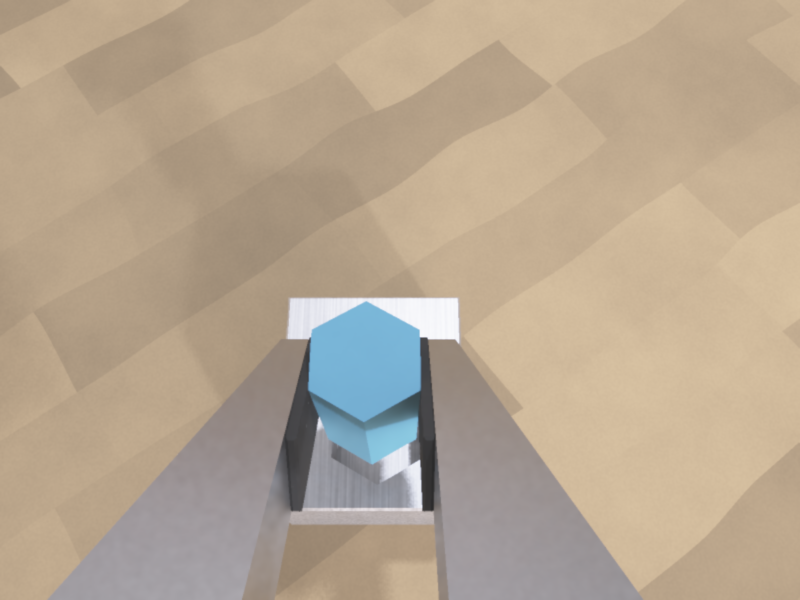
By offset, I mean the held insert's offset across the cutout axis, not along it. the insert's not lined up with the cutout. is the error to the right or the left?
to the left
